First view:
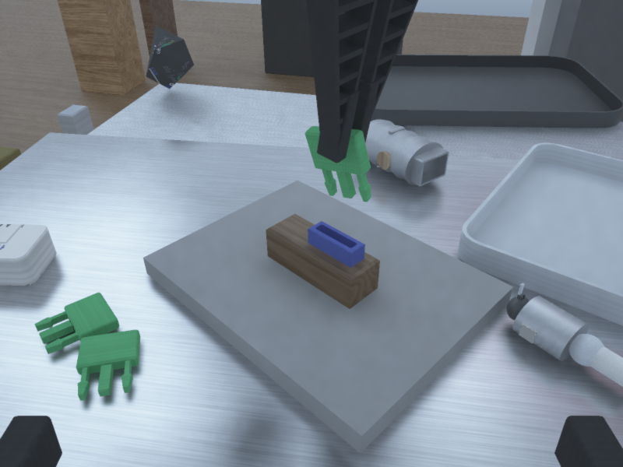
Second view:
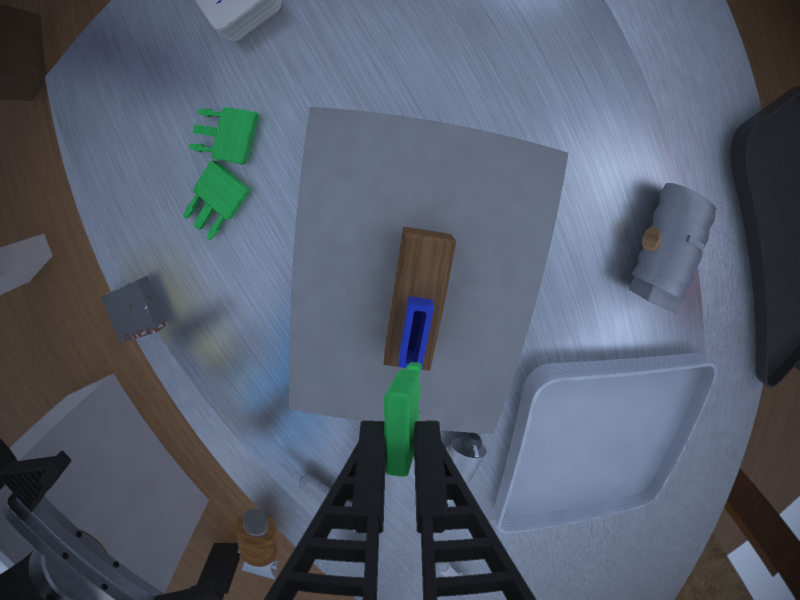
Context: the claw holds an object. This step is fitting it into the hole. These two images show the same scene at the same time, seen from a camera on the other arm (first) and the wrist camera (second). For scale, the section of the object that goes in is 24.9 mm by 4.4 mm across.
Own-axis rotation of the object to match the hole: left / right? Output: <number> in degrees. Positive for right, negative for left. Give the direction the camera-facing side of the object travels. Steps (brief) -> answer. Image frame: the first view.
Across its leading end, its midline runs from [331, 192] to [369, 199]
Matched to the hole, that would run from [333, 190] to [367, 201]
So it's rolled about 9° right
Final answer: -9
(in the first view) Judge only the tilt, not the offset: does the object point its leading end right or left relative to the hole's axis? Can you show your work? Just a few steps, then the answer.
Leading end at [349, 196]
10 mm back along its center line: [345, 179]
If it were straight, that would be at [350, 178]
The difference has a component of 5.2 px left
At about 2.09 px/mm, that's 5.2 / 2.09 = 2.5 mm
Its rear end leans asin(2.5 / 10) = 14° that way, so its leading end points right
Final answer: Right
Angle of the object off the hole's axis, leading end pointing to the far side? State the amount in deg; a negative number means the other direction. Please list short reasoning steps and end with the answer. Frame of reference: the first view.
Leading end at [349, 196]
10 mm back along its center line: [345, 179]
If it were straight, that would be at [350, 178]
The difference has a component of 0.6 px to the near side
At about 1.03 px/mm, that's 0.6 / 1.03 = 0.6 mm
Its rear end leans asin(0.6 / 10) = 3° that way, so its leading end points to the far side
Final answer: 3
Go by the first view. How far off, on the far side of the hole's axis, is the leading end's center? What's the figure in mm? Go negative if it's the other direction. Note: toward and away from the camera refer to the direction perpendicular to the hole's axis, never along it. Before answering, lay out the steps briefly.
The first view: leading end at [349, 196], hole at [335, 235]
The second view: leading end at [415, 390], hole at [415, 338]
Let g be the gap along the axis, d the offset away from the first view's camera, and s the offset to the right in the first view
s ≈ 6.5 mm
In the first view it looks 19.7 mm out along the axis: 0.81 g + 0.58 d - 0.01 s = 19.7
In the second view it looks -1.8 mm across the axis (right is positive): 0.89 d + 0.45 s = -1.8
Solving: g = 28.2 mm, d = -5.3 mm
Final answer: -5.3
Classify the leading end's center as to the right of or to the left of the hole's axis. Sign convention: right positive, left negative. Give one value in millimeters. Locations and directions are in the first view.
6.5
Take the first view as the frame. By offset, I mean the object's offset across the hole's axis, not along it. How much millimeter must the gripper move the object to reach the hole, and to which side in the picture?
6.5 mm to the left
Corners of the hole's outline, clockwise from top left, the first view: [314, 228], [321, 224], [357, 243], [350, 248]
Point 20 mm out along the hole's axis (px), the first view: [336, 204]
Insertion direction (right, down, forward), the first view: [0.01, 0.82, 0.58]
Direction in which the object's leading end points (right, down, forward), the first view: [0.26, 0.76, 0.59]
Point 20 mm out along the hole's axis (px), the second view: [417, 360]
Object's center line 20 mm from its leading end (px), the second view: [406, 413]
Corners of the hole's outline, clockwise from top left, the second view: [414, 310], [427, 312], [416, 364], [404, 363]
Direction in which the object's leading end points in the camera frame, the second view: [0.19, -0.15, 0.97]
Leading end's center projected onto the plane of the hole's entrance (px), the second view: [413, 355]
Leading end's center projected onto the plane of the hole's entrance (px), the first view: [348, 242]
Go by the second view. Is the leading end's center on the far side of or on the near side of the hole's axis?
Far side
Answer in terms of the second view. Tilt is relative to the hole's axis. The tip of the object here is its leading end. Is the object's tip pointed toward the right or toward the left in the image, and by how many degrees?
Toward the right, 10°
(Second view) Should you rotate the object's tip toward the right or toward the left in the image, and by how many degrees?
Toward the left, 10°
